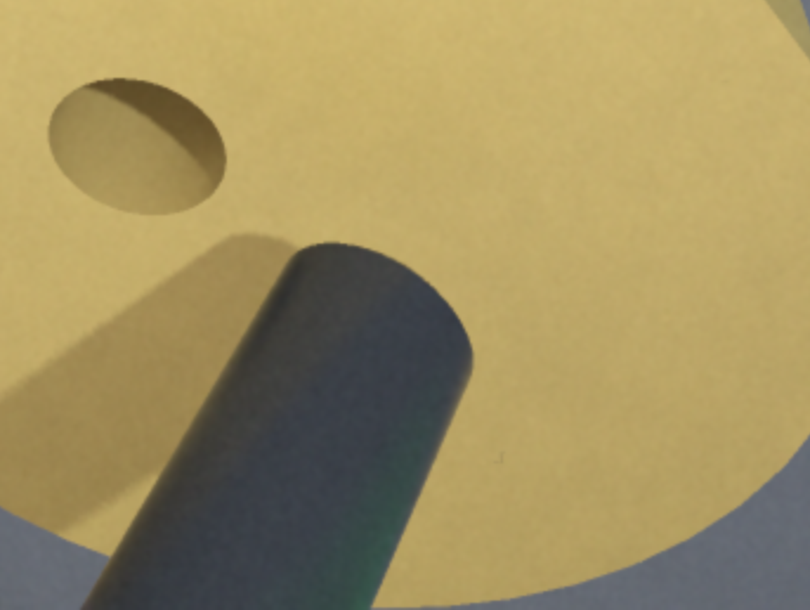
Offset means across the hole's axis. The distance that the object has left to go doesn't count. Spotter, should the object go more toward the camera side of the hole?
No
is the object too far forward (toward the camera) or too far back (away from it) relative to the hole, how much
too far forward, 1.0 mm
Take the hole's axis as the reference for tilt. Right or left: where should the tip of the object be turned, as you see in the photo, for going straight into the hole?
left
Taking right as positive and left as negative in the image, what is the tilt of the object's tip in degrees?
19°
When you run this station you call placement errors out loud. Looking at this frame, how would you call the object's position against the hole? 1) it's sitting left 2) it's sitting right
2
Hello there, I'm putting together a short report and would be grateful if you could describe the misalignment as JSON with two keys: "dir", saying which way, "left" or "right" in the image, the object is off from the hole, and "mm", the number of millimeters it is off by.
{"dir": "right", "mm": 17.3}
